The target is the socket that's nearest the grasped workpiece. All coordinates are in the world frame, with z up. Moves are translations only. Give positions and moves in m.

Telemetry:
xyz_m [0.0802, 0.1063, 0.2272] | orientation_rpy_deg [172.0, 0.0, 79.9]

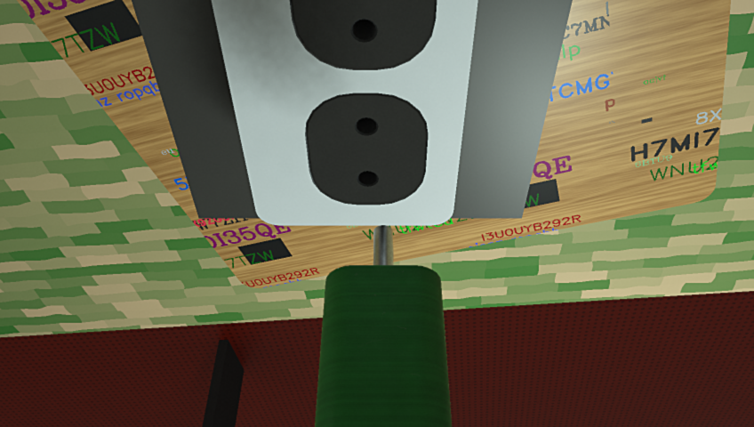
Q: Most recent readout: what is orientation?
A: [172.0, 0.0, 79.9]
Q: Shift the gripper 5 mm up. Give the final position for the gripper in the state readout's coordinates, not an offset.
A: [0.0802, 0.1063, 0.2322]
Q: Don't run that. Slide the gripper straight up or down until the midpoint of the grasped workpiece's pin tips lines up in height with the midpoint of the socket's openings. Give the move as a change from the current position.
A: [0.0000, 0.0000, -0.0347]
